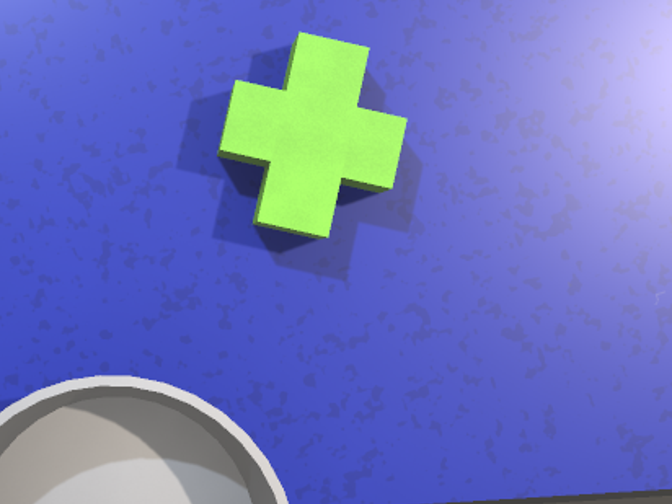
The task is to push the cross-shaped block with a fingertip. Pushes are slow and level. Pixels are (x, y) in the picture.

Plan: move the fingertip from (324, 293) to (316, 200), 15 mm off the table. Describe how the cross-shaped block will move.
It slides along with almost no turn.

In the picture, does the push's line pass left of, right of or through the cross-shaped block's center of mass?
Through it

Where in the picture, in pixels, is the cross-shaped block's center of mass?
(309, 137)

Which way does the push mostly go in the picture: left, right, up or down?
up
